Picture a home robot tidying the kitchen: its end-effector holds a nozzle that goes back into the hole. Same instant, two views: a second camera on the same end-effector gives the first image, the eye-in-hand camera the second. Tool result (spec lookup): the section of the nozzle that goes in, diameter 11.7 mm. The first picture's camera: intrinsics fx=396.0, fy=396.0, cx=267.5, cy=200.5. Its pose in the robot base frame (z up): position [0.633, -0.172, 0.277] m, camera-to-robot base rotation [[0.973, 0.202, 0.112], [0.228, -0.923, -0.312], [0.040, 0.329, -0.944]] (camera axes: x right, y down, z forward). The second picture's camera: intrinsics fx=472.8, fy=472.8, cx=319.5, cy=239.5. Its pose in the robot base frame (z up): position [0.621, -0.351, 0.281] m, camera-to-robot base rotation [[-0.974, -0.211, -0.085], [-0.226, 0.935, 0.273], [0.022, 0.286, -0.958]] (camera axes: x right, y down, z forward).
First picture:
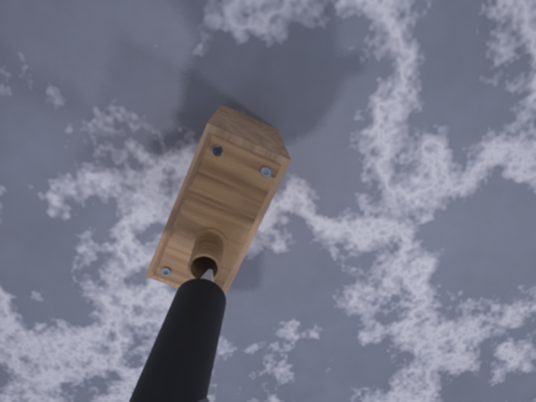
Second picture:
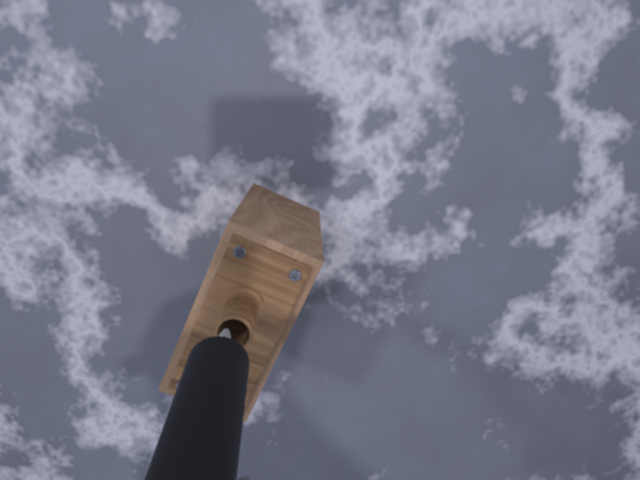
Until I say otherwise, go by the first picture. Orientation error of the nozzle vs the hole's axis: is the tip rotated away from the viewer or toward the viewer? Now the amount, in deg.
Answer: 1 deg toward
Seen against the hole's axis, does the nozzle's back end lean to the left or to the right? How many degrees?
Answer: 3 deg left
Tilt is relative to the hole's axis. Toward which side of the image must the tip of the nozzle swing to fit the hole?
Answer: Left
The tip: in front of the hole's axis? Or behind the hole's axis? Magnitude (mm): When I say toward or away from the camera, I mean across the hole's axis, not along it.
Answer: 0.6 mm behind
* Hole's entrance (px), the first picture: (204, 268)
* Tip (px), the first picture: (210, 271)
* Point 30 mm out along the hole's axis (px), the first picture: (195, 307)
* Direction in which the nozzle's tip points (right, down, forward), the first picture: [0.02, -0.33, 0.94]
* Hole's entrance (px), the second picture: (233, 333)
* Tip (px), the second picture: (226, 331)
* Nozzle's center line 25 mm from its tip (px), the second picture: (217, 366)
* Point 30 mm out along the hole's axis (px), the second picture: (218, 379)
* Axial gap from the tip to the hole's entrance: 0.2 mm
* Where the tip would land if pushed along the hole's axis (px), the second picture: (226, 330)
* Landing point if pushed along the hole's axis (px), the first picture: (210, 270)
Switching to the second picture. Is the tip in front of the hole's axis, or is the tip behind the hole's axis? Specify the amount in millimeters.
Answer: 0.3 mm in front
